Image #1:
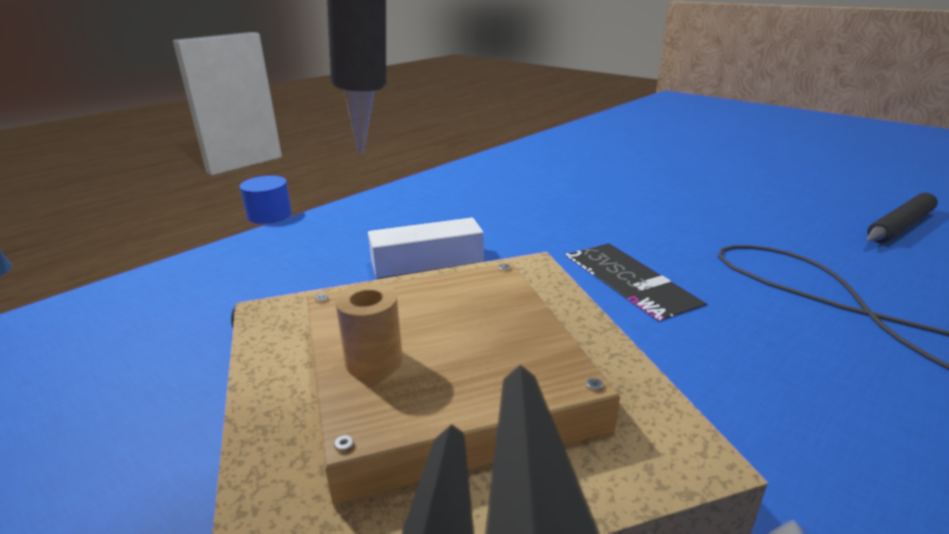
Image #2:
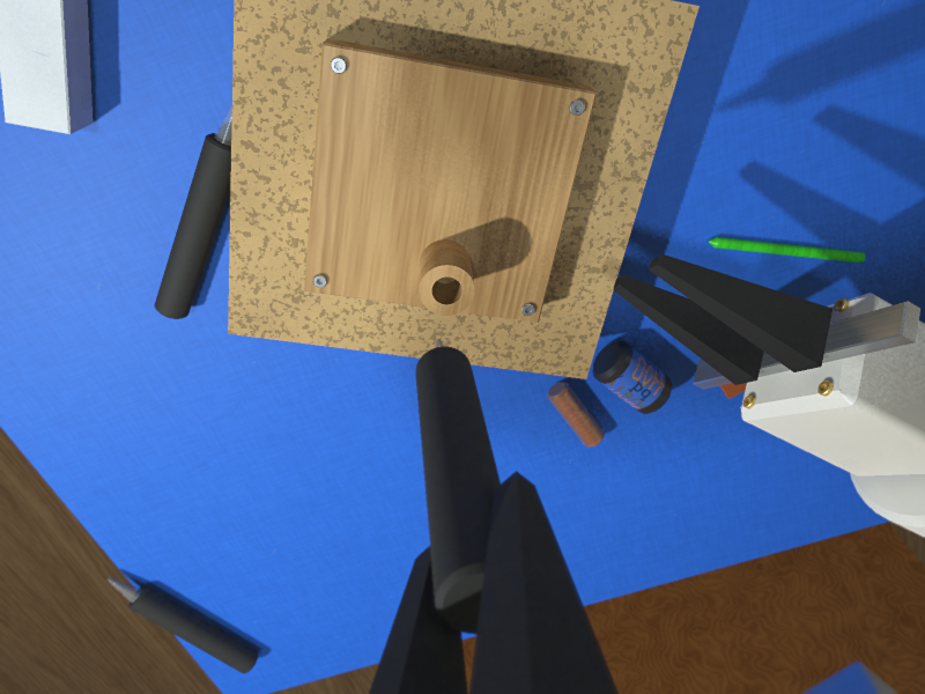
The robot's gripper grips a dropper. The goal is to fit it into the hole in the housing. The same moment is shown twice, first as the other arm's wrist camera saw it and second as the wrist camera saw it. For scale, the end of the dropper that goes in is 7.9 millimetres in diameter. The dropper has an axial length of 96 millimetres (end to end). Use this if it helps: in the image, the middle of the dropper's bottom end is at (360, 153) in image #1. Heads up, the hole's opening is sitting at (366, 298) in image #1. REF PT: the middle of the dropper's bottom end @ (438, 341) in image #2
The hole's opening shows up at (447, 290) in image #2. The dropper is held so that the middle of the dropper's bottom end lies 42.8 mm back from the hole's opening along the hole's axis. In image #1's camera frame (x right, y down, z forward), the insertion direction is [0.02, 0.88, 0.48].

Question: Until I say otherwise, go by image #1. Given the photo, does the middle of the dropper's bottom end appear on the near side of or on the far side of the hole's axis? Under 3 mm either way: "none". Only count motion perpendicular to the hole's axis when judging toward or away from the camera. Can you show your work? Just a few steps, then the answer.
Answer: Image #1: leading end at (360, 153), hole at (366, 298)
Image #2: leading end at (438, 341), hole at (447, 290)
Let g be the gap along the axis, d the offset away from image #1's camera, and s the offset to the right in image #1
s ≈ 3.2 mm
In image #1 it looks 39.1 mm out along the axis: 0.86 g + 0.51 d - 0.01 s = 39.1
In image #2 it looks -3.3 mm across the axis (right is positive): -0.95 d + 0.32 s = -3.3
Solving: g = 42.8 mm, d = 4.6 mm
Answer: Far side
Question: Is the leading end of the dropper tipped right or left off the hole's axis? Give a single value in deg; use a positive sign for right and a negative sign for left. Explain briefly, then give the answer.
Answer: Leading end at (360, 153)
30 mm back along its center line: (357, 34)
If it were straight, that would be at (346, 33)
The difference has a component of 10.7 px right
At about 4.15 px/mm, that's 10.7 / 4.15 = 2.6 mm
Its back end leans asin(2.6 / 30) = 5° that way, so its leading end points left
Answer: -5
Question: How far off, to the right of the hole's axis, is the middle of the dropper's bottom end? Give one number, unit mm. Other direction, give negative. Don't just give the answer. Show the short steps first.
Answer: Leading end at (360, 153), hole at (366, 298)
Gap along the axis ≈ 42.8 mm
Pushed straight in, it lands at (376, 289)
Its miss has a component of 10.9 px right
Scale that way ≈ 3.36 px/mm
Offset = 10.9 / 3.36 = 3.2 mm
Answer: 3.2
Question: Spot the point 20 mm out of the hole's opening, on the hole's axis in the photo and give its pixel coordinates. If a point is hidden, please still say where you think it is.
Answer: (358, 237)
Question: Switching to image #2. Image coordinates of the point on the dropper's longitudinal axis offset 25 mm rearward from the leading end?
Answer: (445, 383)
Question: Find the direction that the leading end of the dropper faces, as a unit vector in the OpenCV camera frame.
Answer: [-0.10, -0.41, 0.90]
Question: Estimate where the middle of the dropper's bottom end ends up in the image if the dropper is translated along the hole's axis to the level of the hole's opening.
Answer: (435, 279)
